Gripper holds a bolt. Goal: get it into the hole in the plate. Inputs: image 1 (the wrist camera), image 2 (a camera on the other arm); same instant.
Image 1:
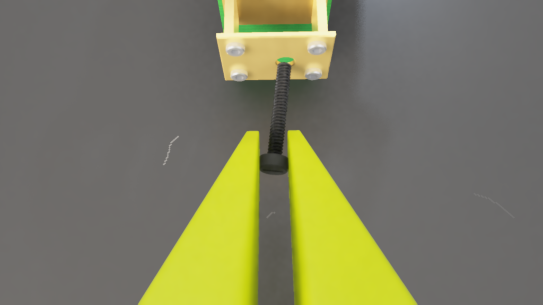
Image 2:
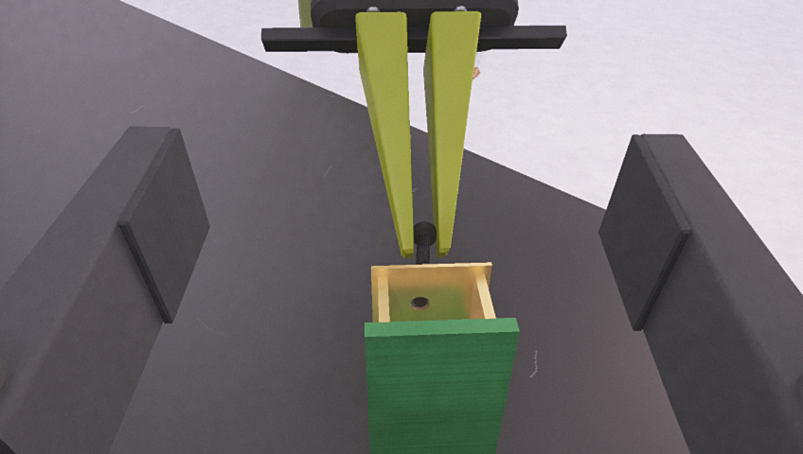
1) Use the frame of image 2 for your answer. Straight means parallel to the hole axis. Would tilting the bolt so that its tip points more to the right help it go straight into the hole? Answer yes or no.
yes

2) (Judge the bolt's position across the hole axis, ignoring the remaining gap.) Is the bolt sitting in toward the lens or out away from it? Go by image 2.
out
